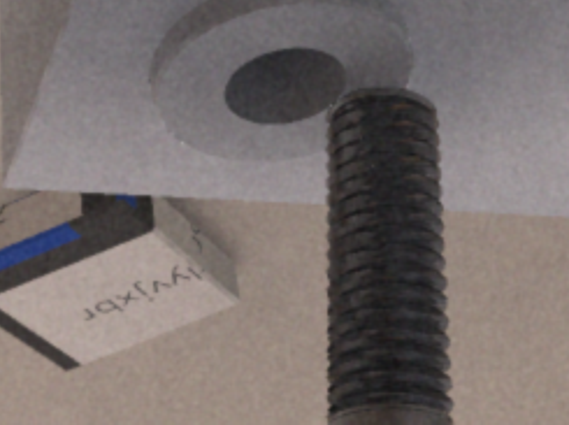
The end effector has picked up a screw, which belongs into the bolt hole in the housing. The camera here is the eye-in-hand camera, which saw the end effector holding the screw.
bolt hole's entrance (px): [286, 87]
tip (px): [382, 112]
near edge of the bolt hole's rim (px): [276, 50]
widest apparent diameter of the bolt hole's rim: 124 px
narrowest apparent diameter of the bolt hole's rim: 73 px
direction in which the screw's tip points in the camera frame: [0.00, -0.78, 0.63]
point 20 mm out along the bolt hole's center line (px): [326, 291]
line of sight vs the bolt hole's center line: 54°
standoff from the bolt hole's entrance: 0.003 m
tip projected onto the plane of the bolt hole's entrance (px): [374, 82]
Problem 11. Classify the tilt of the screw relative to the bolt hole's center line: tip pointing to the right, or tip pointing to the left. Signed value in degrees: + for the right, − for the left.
11
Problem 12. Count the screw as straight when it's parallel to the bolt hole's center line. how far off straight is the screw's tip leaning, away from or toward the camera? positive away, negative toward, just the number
-5°
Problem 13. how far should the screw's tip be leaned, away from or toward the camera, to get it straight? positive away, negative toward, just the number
+5°
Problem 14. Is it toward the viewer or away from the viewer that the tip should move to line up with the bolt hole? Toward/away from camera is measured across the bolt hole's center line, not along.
toward
